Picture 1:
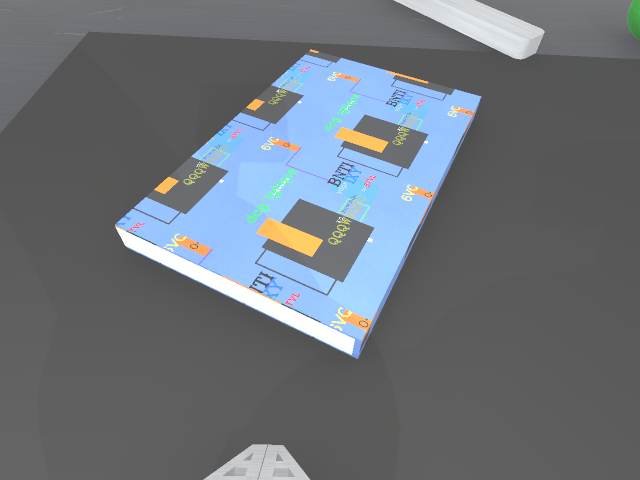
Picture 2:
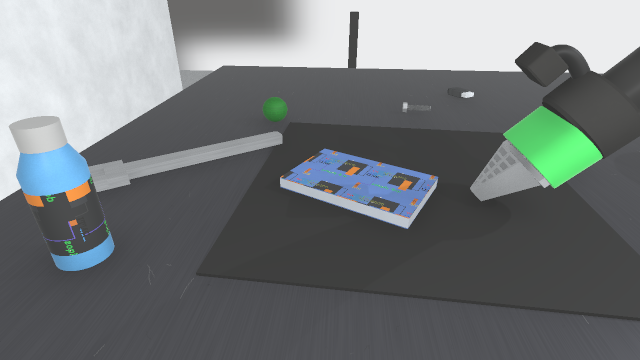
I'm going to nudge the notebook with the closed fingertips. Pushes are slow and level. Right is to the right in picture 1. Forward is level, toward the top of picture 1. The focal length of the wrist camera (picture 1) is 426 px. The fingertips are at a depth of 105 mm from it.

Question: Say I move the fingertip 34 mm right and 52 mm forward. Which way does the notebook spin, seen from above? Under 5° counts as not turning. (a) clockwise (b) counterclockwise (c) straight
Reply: b
